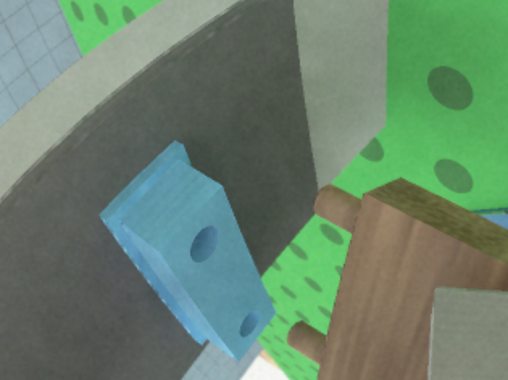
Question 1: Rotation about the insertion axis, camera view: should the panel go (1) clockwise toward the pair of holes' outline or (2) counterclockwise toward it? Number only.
2
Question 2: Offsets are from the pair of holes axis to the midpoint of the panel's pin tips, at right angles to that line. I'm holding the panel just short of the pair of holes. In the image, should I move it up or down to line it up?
down
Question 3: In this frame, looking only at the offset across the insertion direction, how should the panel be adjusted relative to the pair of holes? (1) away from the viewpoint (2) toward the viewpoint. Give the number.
2
